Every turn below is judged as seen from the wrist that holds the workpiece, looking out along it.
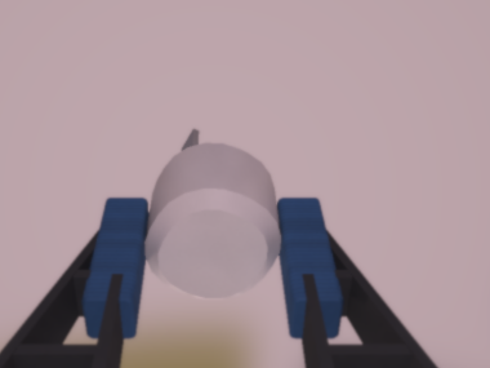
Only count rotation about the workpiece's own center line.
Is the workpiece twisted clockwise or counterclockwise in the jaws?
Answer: Clockwise
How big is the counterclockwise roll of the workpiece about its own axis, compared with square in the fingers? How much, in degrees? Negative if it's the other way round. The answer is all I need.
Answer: -28
